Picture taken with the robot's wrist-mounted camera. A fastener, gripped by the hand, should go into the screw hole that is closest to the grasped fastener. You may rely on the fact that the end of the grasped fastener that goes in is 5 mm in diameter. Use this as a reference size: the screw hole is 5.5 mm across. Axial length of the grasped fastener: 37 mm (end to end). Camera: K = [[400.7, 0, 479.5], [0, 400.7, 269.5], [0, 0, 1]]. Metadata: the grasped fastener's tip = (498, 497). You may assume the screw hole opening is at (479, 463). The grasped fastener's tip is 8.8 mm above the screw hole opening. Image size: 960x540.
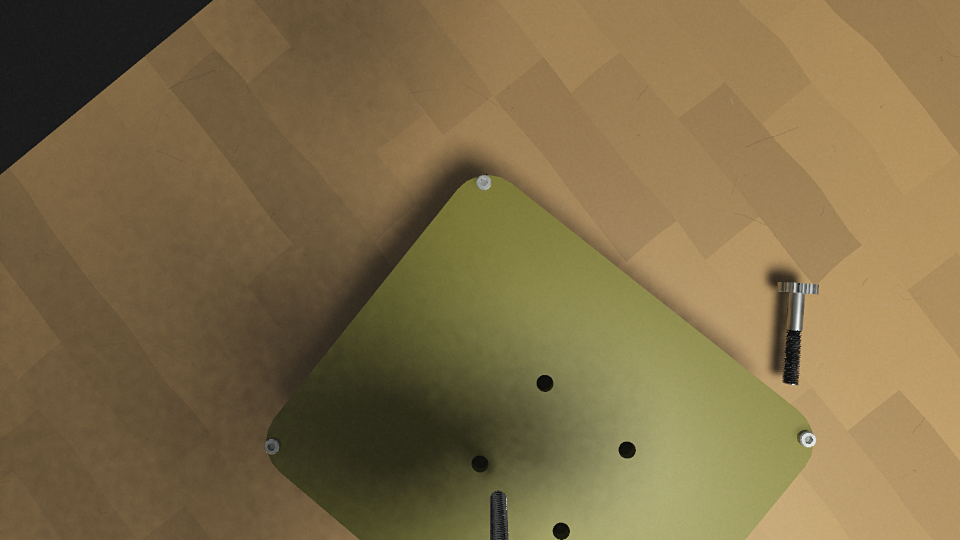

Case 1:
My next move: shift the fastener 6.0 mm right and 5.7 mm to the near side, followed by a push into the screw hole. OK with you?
Not yet. That move goes the wrong way. Tilt the fastener's back end 7 degrees to the near side, pivoting on its tip. Move the fastener 6.0 mm left and 5.7 mm to the near side. Then guide it straight in.
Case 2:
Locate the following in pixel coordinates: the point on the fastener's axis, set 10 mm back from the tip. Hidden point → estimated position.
(498, 522)
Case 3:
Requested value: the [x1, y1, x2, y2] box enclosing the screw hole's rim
[471, 455, 488, 472]
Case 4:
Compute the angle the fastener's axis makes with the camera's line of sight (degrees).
36
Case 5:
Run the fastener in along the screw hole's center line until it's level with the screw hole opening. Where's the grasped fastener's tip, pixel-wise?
(498, 482)
